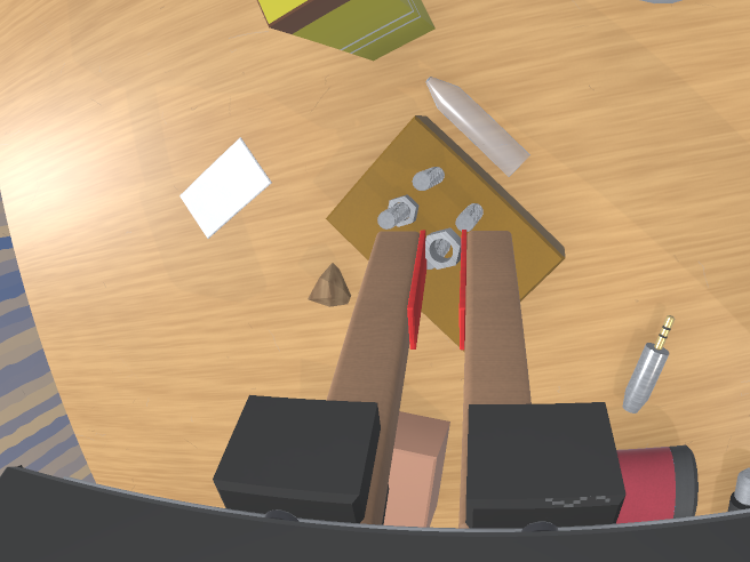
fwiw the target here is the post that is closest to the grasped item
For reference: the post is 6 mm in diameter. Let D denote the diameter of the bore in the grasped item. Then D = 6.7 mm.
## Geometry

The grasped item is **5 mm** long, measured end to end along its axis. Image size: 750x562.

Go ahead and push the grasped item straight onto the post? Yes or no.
No. Tilt the grasped item's back end 6° to the right, pivoting on its leading end. Shift the grasped item 3 mm to the right and 4 mm toward the top of the picture. Then slide it straight on.
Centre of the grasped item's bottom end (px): [446, 246]
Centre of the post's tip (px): [465, 222]
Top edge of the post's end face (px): [465, 213]
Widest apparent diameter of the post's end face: 19 px
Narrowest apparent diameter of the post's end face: 18 px
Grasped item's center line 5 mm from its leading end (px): [441, 250]
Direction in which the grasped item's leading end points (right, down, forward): [0.34, -0.21, 0.92]

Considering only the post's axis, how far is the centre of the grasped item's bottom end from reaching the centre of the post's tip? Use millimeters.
Can't tell exactly when looking along the axis: probably 4 to 22 mm. A look from the side would settle it.
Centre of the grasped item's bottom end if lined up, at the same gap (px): [455, 233]
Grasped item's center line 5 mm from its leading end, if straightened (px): [443, 250]
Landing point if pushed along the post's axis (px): [456, 234]
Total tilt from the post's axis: 6°
